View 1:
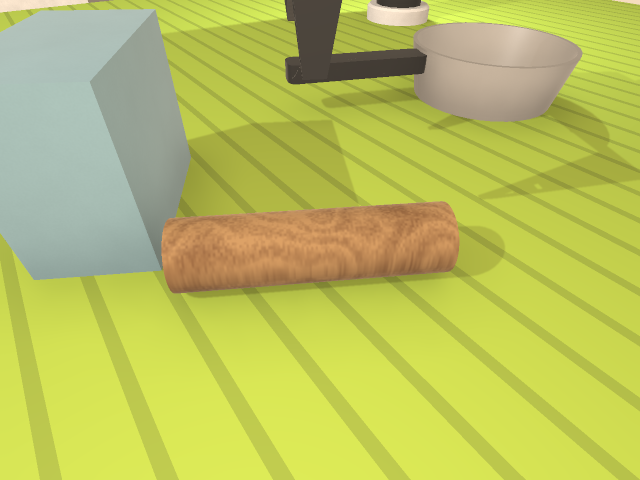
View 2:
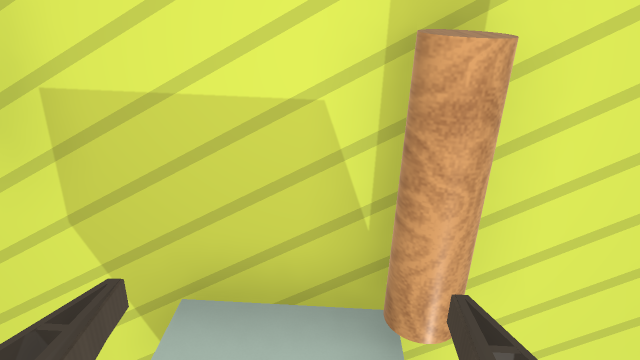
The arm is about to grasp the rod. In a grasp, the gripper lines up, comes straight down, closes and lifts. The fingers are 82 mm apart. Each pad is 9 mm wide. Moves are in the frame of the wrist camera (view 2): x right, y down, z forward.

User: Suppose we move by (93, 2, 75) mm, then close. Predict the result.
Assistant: A finger hits the rod on the way in.

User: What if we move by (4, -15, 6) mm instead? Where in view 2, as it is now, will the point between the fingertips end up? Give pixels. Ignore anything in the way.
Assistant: (303, 240)

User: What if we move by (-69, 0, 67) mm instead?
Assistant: (130, 254)

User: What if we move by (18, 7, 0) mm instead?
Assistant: (355, 326)

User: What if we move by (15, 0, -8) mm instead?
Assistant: (345, 310)

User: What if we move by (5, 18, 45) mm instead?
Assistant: (310, 316)
